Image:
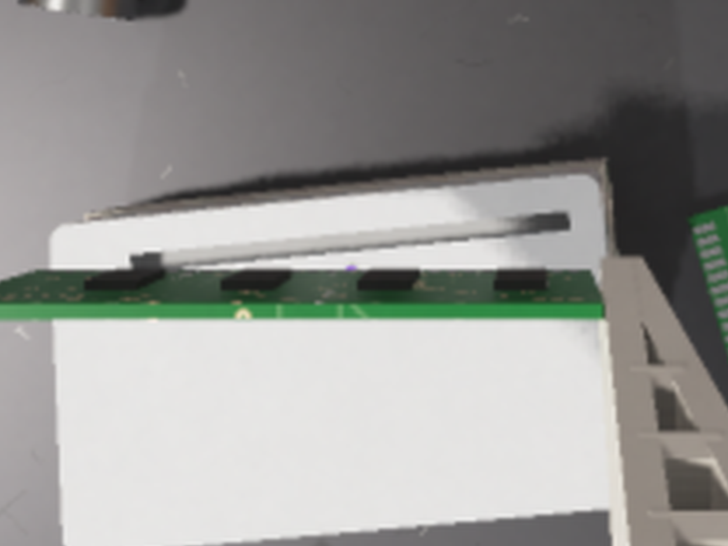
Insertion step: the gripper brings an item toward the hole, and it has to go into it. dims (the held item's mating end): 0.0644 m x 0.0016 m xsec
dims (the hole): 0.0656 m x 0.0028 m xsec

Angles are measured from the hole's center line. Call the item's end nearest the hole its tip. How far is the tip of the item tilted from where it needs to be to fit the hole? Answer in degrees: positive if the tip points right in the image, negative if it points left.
-4°

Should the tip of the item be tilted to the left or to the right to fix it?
The tip should be tilted to the right.

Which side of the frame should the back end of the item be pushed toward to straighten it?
Left

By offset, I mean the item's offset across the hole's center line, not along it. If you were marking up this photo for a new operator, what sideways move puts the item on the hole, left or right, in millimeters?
Left, 5.0 mm

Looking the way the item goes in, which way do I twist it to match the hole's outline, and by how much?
Counterclockwise, 6°

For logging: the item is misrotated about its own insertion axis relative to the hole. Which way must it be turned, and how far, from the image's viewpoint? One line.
counterclockwise 6 degrees

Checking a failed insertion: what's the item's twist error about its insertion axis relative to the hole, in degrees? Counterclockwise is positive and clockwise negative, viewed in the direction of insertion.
-6°
